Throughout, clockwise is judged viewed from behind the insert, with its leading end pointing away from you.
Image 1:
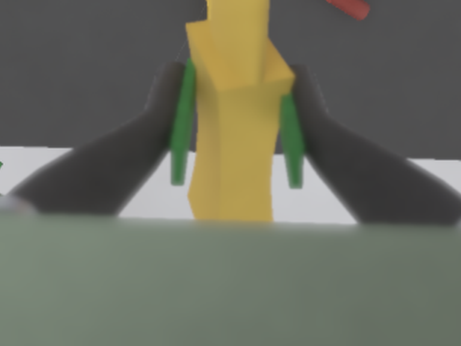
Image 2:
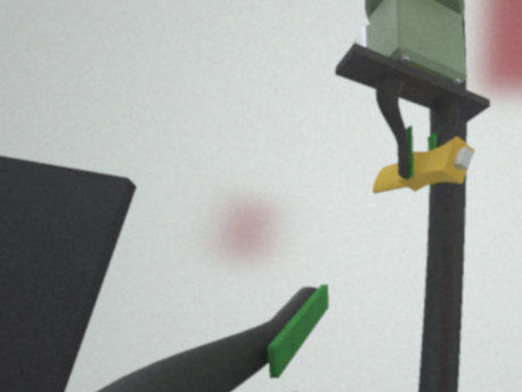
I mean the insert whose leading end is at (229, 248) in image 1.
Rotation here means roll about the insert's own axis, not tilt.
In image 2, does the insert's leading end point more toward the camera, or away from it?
Toward

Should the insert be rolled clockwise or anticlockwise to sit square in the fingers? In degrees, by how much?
Clockwise, 19°

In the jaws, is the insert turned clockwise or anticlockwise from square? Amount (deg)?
Anticlockwise, 19°
